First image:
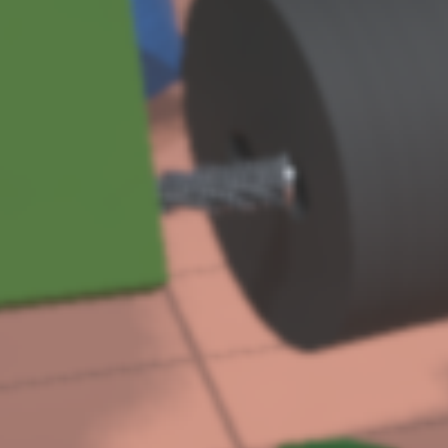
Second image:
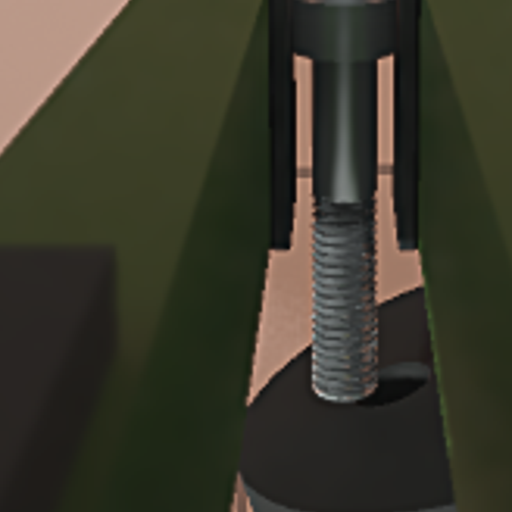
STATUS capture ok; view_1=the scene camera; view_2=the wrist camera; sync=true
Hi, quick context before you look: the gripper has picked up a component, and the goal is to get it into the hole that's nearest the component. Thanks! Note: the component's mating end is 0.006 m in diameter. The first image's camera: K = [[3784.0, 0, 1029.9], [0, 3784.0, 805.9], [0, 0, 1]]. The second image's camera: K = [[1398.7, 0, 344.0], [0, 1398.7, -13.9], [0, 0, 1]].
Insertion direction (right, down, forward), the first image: [0.81, -0.29, 0.50]
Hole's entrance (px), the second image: (390, 383)
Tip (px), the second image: (344, 387)
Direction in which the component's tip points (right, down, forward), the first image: [0.96, -0.15, 0.24]
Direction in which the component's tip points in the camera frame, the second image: [0.00, 0.99, 0.17]

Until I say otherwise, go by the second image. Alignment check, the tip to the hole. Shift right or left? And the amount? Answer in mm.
4 mm right

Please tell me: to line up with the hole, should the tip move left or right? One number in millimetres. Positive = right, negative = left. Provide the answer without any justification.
4
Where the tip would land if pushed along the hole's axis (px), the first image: (304, 175)

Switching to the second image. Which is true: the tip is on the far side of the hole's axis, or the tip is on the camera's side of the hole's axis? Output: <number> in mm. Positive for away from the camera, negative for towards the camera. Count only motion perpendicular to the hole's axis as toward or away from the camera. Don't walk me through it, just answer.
-2

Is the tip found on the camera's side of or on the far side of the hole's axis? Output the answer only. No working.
Camera's side
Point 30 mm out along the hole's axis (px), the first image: (49, 242)
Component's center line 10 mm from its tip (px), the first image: (200, 189)
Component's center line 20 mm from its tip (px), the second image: (344, 175)
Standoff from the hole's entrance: 2 mm

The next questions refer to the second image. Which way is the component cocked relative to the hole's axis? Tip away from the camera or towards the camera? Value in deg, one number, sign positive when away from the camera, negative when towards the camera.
3

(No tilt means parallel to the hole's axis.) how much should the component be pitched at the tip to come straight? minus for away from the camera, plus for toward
+3°
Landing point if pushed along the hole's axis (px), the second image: (351, 407)
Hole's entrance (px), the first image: (293, 188)
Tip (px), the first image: (288, 179)
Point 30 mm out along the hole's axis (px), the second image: (283, 84)
